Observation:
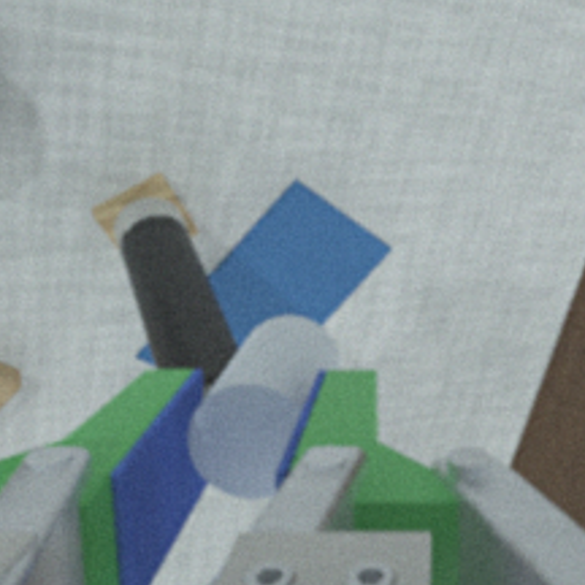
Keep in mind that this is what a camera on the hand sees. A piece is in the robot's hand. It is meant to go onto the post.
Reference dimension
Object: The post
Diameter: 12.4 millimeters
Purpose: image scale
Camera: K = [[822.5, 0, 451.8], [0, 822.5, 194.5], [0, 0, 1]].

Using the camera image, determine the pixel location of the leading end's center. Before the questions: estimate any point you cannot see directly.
(291, 362)
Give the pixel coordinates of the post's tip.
(245, 486)
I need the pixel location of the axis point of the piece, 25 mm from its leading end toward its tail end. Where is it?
(257, 427)
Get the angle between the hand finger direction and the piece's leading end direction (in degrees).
0°
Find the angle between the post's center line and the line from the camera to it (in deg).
50°
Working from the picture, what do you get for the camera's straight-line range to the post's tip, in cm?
17.3 cm
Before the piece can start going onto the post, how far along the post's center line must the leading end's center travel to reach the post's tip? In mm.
5 mm
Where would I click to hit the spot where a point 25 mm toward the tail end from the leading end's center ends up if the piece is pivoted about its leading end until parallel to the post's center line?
(343, 465)
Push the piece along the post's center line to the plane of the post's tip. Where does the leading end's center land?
(282, 345)
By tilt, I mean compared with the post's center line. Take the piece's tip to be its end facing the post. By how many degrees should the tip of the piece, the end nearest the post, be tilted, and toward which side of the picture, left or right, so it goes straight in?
21° to the left
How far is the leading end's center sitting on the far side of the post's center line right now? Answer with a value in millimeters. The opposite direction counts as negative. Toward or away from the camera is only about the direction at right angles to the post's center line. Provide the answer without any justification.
-29
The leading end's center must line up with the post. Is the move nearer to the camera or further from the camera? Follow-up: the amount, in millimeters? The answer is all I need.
Further, 29 mm
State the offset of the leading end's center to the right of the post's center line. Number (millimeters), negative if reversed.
16
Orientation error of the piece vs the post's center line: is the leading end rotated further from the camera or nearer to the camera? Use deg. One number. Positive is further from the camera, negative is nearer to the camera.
28
